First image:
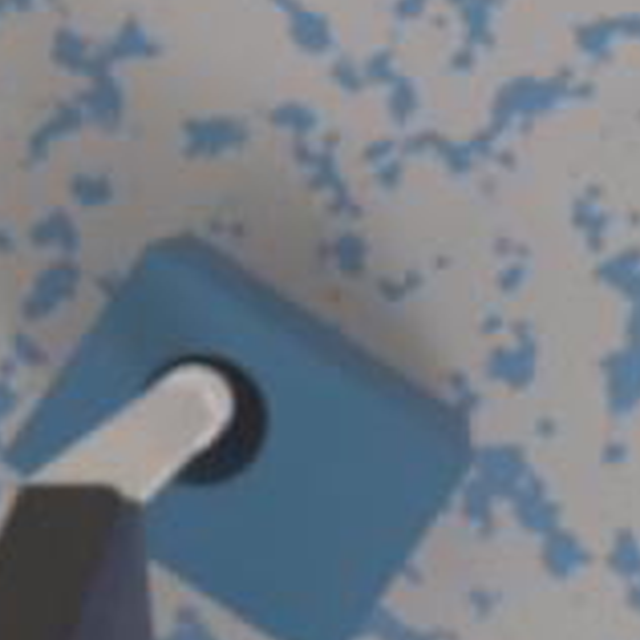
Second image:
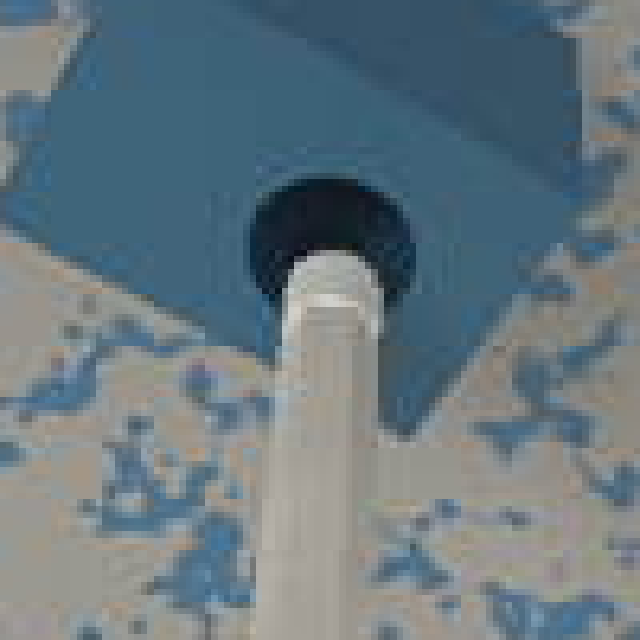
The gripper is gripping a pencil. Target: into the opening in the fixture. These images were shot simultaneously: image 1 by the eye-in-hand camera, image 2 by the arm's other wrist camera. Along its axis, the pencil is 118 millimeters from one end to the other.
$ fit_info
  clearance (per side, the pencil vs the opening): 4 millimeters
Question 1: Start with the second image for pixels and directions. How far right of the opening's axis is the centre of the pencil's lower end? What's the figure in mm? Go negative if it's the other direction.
0.9
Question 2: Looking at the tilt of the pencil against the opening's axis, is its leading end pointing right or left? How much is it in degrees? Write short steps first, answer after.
Leading end at (333, 288)
50 mm back along its center line: (315, 570)
If it were straight, that would be at (277, 589)
The difference has a component of 33.5 px right
At about 12.72 px/mm, that's 33.5 / 12.72 = 2.6 mm
Its tail end leans asin(2.6 / 50) = 3° that way, so its leading end points left
Final answer: 3 degrees left
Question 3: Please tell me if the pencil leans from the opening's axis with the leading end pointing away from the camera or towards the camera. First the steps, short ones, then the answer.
If it were straight, the pencil would be seen about 29° from end-on
It's seen about 26° from end-on
Its tail end leans 29 - 26 = 3° towards the camera, so its leading end points away from the camera
Final answer: Away
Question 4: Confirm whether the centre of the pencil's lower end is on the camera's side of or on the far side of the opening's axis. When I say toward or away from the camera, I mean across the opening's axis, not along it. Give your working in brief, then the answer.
Leading end at (333, 288), opening at (330, 253)
Gap along the axis ≈ 2.7 mm
Pushed straight in, it lands at (335, 276)
Its miss has a component of 21.5 px away from the camera
Scale that way ≈ 8.73 px/mm
Offset = 21.5 / 8.73 = 2.5 mm
Final answer: Far side
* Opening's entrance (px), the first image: (200, 420)
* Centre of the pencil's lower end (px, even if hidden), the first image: (195, 402)
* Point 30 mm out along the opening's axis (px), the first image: (170, 453)
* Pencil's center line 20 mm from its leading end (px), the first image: (164, 428)
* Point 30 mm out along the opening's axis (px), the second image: (299, 410)
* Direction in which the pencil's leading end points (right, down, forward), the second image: [0.06, -0.66, 0.75]
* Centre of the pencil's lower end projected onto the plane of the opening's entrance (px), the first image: (198, 399)
